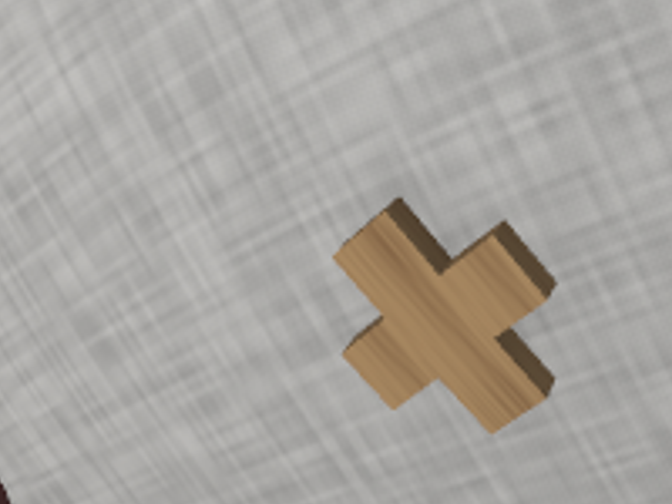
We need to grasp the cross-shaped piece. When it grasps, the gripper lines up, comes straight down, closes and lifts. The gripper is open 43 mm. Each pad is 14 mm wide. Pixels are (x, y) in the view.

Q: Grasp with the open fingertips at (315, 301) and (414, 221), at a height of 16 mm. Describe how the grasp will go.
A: The fingers miss it, and close on air.
